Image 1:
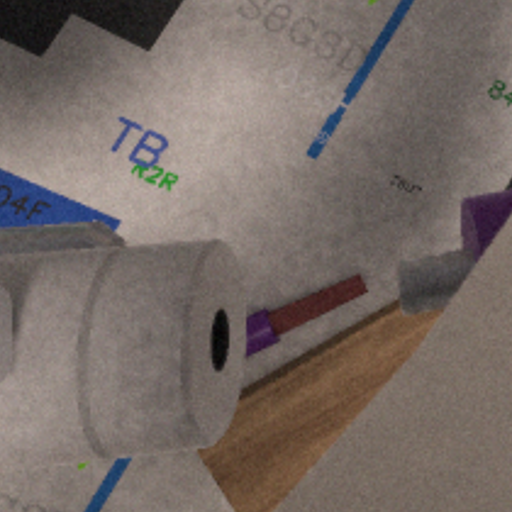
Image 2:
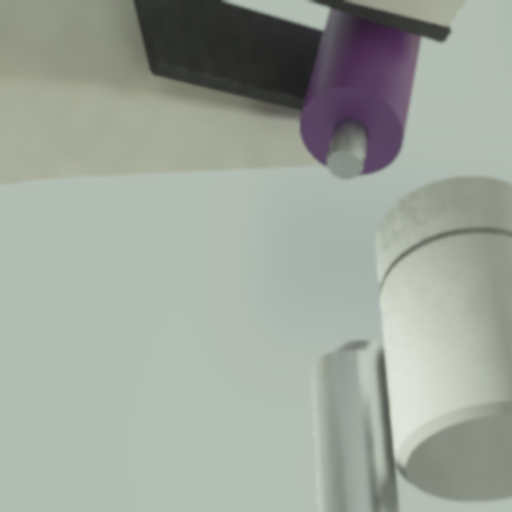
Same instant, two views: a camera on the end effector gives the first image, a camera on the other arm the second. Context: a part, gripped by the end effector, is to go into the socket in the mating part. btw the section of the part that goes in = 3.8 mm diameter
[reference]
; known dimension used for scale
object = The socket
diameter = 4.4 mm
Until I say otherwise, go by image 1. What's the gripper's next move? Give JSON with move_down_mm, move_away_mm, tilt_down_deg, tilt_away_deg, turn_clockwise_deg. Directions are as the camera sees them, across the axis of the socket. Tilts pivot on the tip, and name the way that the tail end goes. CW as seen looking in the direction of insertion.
{"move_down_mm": 2.4, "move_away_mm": 10.7, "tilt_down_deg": 7, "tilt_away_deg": -10, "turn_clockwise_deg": 0}
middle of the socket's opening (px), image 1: [220, 339]
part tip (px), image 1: [399, 289]
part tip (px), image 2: [344, 165]
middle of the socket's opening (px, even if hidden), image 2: [458, 234]
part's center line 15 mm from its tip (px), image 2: [363, 77]
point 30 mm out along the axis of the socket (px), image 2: [427, 23]
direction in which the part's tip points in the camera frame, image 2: [-0.12, 0.81, -0.57]
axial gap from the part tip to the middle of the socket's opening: 14.5 mm
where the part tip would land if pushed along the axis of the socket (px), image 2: [352, 274]
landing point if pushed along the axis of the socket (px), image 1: [173, 310]
